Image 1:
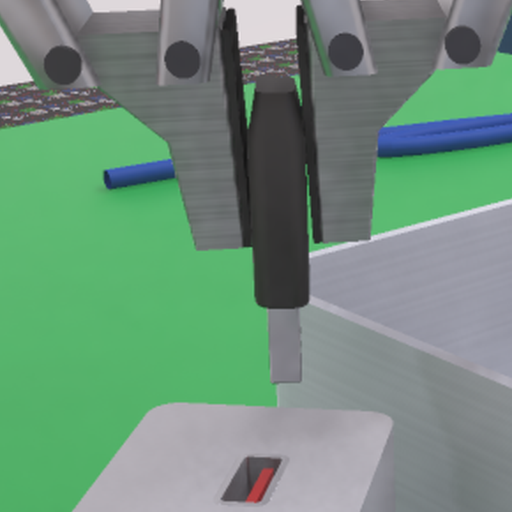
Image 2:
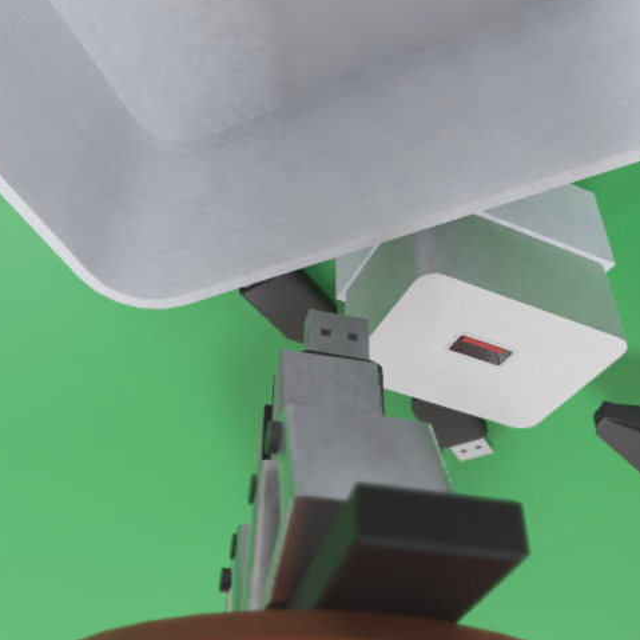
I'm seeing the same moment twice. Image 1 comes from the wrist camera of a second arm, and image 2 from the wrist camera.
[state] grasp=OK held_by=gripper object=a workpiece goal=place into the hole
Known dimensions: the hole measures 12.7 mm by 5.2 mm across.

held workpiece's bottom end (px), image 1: (286,368)
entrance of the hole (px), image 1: (252,479)
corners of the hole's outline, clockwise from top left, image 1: (245,456), (283,458), (260,503), (219,501)
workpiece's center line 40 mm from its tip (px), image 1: (275,88)
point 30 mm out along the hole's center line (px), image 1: (232,252)
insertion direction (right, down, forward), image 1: [0.01, 0.86, 0.51]
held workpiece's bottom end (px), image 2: (336,321)
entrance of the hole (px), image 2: (480,350)
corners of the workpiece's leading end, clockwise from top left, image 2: (309,308), (369,318), (363,333), (304,323)
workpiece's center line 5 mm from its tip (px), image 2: (336,339)
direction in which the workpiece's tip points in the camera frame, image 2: [0.05, -0.77, 0.64]
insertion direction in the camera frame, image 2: [0.04, -0.79, 0.61]
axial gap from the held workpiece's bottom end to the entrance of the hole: 2 mm
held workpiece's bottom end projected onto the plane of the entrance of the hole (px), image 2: (336,313)
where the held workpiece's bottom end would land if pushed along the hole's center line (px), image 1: (287,381)

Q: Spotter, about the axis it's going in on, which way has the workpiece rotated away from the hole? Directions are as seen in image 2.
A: Counterclockwise

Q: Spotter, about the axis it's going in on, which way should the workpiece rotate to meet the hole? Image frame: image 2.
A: Clockwise

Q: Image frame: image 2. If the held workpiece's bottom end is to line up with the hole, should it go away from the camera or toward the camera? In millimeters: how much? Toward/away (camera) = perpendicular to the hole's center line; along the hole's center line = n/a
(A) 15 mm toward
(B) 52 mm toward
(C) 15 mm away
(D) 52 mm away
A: C

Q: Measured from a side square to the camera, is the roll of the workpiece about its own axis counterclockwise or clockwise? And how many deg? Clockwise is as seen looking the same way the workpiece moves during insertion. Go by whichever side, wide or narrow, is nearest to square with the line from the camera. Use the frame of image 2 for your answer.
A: clockwise, 13 degrees

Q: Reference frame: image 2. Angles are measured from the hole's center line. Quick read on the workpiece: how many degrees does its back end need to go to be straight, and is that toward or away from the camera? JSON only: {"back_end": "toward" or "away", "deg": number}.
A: {"back_end": "away", "deg": 2}

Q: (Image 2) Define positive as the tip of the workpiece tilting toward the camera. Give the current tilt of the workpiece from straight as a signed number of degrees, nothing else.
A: -2
